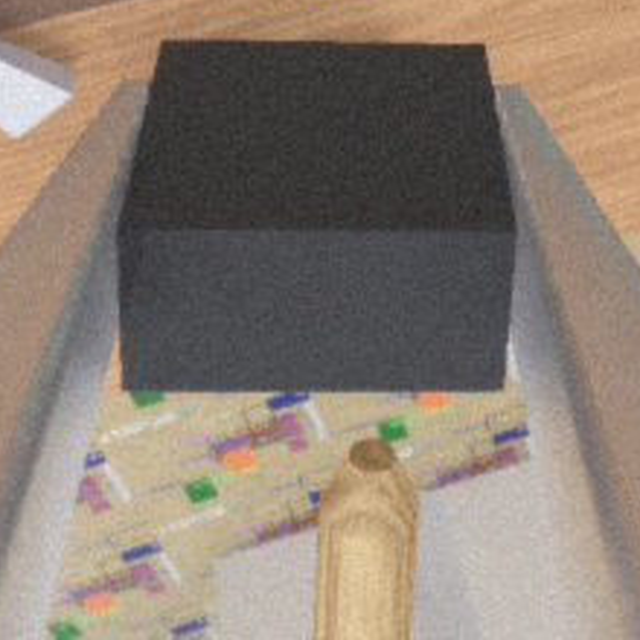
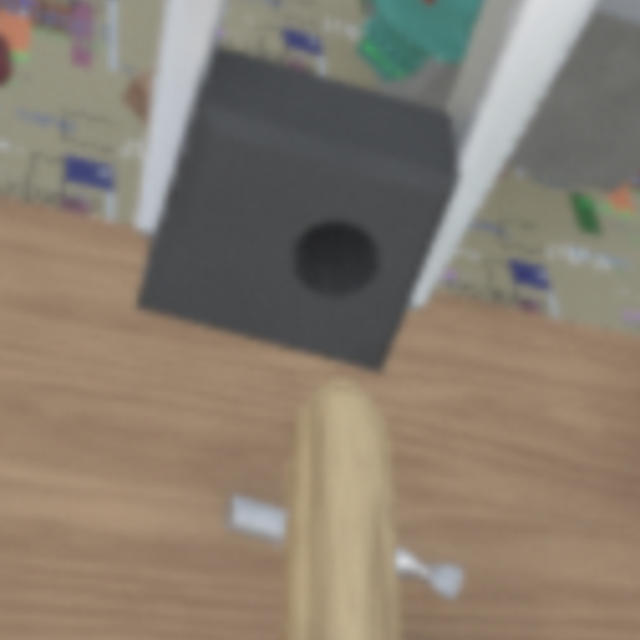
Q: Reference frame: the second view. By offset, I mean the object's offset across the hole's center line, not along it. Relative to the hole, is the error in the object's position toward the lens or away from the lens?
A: Away from the lens
